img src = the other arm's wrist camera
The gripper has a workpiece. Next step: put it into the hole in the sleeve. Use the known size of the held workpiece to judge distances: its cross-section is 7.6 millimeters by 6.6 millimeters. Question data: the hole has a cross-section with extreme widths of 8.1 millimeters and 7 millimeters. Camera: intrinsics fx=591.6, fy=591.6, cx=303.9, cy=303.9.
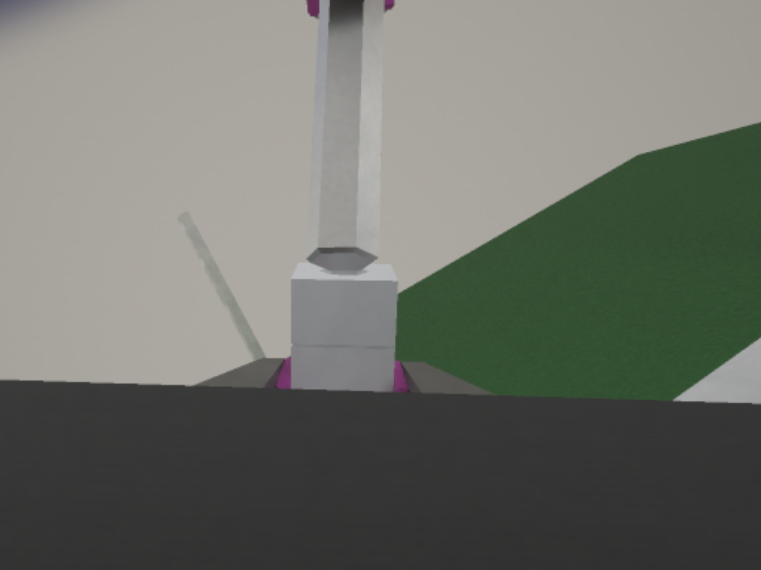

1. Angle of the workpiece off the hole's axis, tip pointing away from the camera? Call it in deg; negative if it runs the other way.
-28

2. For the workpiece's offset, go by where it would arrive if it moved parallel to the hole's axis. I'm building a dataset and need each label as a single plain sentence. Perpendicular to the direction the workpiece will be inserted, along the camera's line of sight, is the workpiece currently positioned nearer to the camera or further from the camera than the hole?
It is positioned nearer to the camera.

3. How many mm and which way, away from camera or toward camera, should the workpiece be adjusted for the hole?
33 mm away from the camera.

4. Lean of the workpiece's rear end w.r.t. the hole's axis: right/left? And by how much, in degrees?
right, 1°

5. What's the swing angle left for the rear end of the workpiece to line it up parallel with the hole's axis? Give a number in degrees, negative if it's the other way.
1

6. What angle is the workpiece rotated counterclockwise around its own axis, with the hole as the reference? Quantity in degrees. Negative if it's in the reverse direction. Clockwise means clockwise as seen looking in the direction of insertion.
-9

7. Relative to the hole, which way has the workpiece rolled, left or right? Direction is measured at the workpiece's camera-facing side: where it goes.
left
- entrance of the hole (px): (344, 270)
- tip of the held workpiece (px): (341, 262)
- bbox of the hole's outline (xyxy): [320, 266, 368, 275]
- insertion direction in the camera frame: [-0.01, 0.97, 0.24]
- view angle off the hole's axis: 80°
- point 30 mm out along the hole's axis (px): (348, 71)

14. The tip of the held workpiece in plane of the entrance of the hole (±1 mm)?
no
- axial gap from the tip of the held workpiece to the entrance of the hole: 7 mm
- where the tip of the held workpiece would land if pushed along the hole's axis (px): (340, 327)
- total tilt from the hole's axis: 28°
